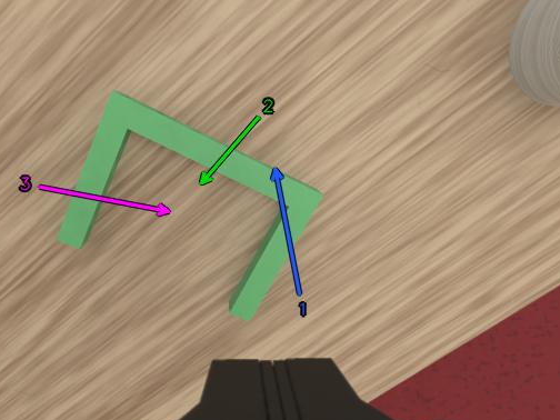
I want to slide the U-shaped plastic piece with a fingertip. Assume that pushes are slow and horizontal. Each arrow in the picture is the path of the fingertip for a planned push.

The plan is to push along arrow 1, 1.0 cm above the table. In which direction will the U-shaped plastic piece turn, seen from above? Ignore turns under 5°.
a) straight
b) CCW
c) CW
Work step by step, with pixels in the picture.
The push goes from (299, 293) to (275, 169).
In the picture, it goes mostly up.
The center of mass is at (198, 194).
The push's line passes right of the center of mass.
Pushing up, right of the center of mass, turns it counterclockwise.
Answer: b
